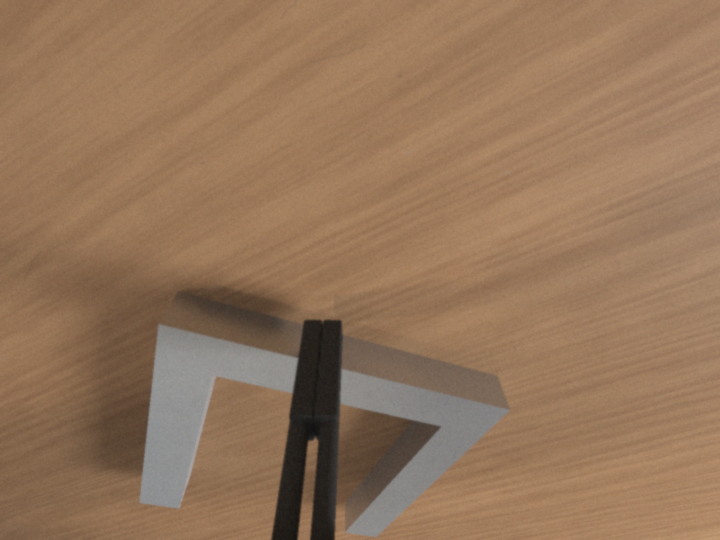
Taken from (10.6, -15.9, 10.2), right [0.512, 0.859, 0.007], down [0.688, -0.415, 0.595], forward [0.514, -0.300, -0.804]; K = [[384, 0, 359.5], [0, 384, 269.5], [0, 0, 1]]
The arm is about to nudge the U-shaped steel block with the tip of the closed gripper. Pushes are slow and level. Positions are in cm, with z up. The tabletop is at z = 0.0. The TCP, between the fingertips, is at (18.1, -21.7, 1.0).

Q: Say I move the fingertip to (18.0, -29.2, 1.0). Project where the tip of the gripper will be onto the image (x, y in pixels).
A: (166, 399)

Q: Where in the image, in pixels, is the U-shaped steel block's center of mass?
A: (311, 428)

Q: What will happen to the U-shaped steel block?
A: It slides, and turns counterclockwise by about 30° (seen from above).

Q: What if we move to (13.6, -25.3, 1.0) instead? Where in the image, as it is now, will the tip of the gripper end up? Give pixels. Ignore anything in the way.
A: (146, 286)

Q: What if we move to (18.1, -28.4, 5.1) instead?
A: (132, 508)
